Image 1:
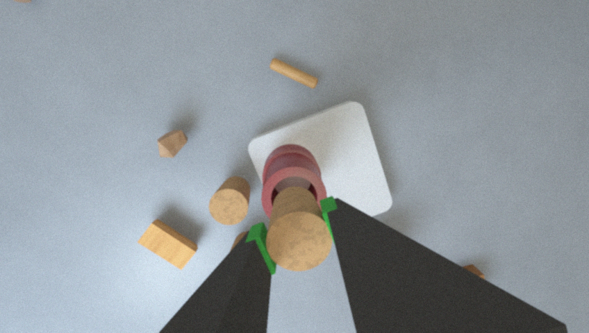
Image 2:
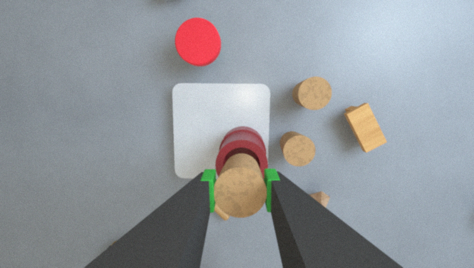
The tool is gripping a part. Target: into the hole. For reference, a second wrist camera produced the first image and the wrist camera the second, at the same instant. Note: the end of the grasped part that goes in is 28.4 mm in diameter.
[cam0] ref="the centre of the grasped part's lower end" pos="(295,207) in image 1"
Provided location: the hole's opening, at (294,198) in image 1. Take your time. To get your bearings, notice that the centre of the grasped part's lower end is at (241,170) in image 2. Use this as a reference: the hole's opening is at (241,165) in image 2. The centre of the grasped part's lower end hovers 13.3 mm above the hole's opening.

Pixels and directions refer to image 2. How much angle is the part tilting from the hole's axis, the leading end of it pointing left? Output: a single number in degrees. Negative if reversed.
0

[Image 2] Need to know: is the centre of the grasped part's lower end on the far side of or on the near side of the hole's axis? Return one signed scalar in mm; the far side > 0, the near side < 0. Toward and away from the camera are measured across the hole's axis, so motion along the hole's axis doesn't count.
0

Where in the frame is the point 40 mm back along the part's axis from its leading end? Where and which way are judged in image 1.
(299,240)

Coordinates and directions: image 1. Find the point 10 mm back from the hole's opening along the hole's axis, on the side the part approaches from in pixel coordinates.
(295,204)

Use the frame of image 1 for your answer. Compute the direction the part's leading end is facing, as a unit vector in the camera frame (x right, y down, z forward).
[-0.05, -0.26, 0.97]

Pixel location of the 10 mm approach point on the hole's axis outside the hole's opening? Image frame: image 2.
(241,169)

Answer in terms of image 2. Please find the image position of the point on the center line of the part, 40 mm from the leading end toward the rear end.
(240,192)

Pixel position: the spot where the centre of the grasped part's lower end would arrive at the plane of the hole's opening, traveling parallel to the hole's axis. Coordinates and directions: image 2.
(241,165)

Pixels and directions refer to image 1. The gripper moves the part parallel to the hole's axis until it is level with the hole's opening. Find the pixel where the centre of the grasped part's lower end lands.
(294,199)
